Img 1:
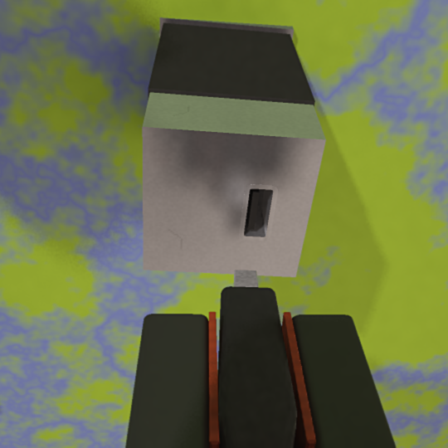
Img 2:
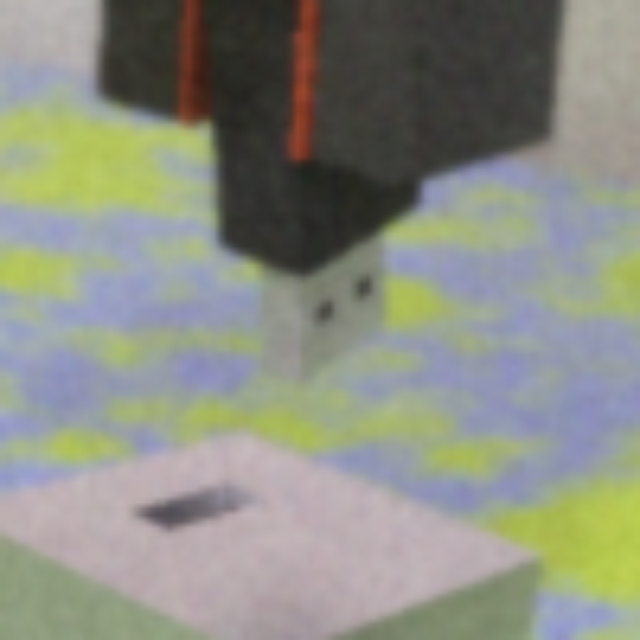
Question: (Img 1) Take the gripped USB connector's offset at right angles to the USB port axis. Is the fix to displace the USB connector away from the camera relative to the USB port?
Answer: No
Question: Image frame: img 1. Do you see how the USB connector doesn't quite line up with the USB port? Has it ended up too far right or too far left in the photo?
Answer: It's ended up too far left.
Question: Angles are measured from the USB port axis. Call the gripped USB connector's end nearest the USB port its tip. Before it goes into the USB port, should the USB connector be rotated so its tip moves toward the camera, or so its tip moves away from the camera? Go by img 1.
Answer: It should be rotated so its tip moves toward the camera.
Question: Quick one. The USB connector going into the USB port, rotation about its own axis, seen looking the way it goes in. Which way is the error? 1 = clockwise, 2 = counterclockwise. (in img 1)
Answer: 2
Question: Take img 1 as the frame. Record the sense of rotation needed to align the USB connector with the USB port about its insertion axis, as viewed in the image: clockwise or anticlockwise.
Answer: clockwise
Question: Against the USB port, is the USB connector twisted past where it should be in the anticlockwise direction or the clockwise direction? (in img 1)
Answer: anticlockwise
